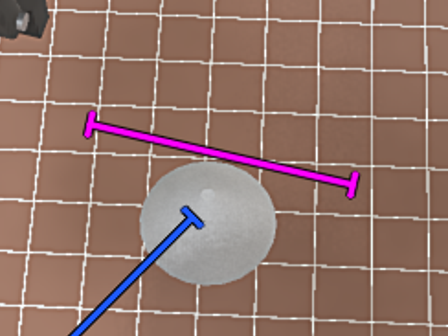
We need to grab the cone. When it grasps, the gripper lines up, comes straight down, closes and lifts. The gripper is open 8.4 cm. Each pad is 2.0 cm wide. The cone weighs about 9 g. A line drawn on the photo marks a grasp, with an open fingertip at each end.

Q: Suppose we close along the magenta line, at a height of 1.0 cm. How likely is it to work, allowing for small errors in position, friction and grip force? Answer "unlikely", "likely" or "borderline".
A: unlikely
